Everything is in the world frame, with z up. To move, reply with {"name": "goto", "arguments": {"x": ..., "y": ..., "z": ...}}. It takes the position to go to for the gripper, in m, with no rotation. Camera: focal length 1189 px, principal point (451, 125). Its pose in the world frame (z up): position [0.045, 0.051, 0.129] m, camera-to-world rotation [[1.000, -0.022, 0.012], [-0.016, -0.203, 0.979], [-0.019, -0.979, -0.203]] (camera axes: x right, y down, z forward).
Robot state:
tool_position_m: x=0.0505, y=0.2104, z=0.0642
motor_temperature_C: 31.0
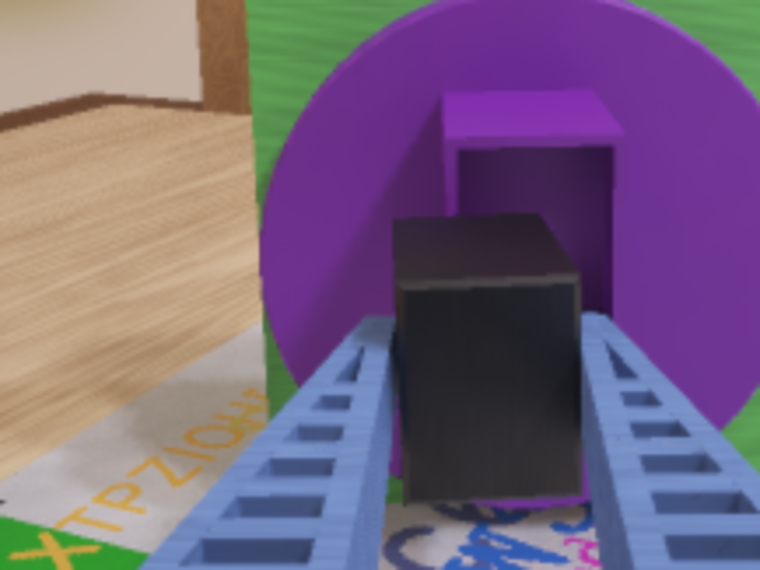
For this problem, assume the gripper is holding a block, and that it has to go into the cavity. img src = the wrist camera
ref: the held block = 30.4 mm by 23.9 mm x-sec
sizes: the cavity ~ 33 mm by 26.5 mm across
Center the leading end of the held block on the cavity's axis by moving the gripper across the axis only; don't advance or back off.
{"name": "goto", "arguments": {"x": 0.0625, "y": 0.2104, "z": 0.0721}}
